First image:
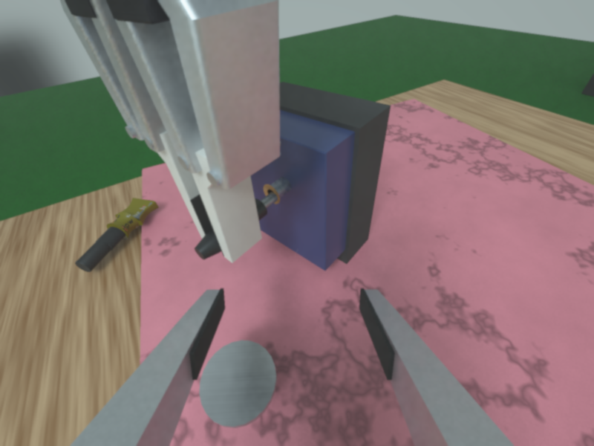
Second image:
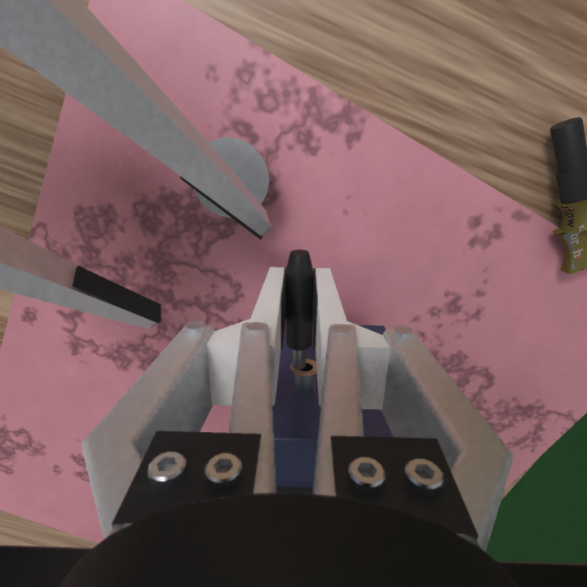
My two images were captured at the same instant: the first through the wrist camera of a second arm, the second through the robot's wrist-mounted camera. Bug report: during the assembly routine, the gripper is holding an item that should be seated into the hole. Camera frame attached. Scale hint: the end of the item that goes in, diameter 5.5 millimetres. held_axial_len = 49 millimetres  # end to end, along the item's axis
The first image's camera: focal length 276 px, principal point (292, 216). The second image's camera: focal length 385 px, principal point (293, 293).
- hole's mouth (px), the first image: (271, 194)
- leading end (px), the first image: (274, 195)
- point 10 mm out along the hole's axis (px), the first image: (258, 204)
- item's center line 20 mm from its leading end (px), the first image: (247, 217)
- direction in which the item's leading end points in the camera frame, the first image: [0.65, -0.56, 0.52]
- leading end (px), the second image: (298, 366)
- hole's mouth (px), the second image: (305, 367)
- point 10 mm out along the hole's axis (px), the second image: (305, 345)
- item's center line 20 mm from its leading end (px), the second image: (299, 323)
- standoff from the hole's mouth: 0.2 mm
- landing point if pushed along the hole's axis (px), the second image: (298, 367)
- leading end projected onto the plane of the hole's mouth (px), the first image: (275, 195)
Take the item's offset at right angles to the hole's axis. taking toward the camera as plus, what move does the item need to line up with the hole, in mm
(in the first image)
-2.0 mm
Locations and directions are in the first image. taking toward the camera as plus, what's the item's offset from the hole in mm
+2.0 mm
